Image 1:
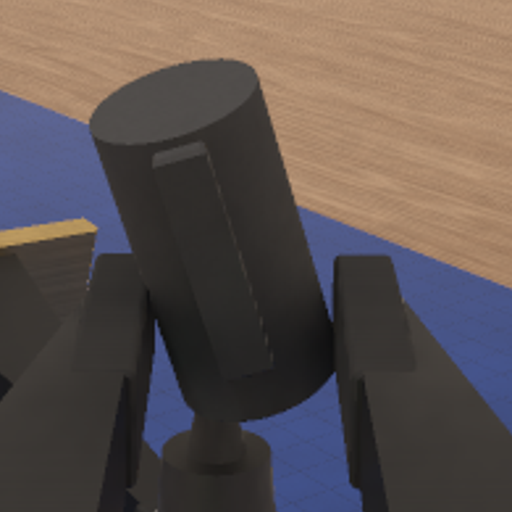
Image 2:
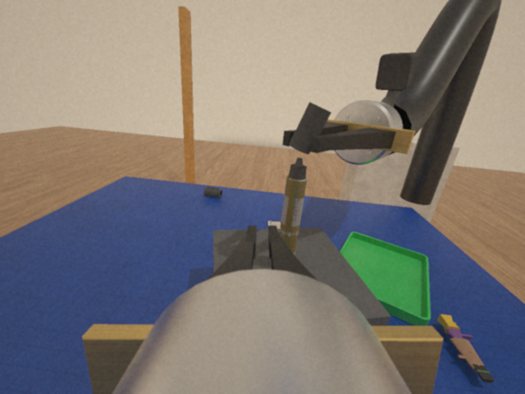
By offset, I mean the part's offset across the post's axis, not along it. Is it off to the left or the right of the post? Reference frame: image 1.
right
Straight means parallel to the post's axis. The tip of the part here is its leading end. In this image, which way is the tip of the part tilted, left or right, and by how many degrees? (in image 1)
Right, 16 degrees
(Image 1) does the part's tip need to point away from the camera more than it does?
no
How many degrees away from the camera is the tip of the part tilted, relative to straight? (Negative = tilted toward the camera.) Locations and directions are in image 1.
11°
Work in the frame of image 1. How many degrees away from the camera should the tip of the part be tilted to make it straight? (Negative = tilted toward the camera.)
-11°
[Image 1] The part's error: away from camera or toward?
Toward the camera.
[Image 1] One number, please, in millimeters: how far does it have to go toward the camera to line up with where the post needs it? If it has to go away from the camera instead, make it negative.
-5.2 mm
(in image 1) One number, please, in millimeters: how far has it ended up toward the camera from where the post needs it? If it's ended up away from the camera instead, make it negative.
+5.2 mm
